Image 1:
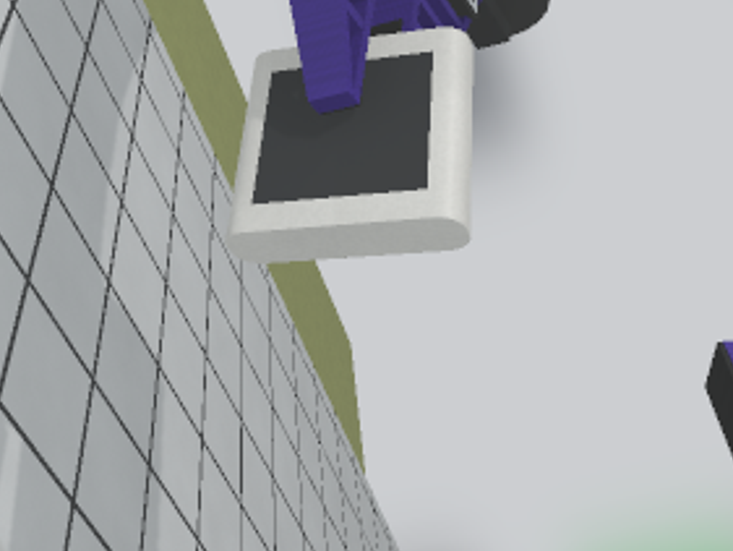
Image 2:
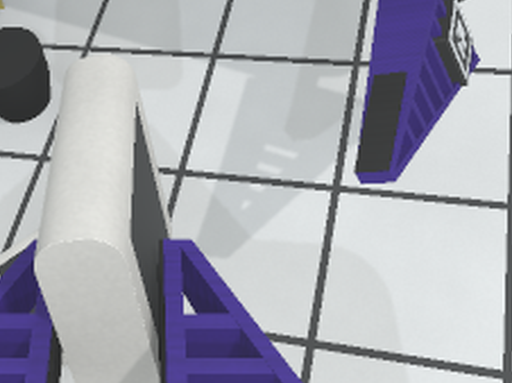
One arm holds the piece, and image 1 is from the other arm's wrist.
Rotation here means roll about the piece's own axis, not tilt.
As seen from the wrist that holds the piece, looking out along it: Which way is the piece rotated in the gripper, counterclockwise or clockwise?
Counterclockwise
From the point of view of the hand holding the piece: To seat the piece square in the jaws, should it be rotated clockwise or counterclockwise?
Clockwise
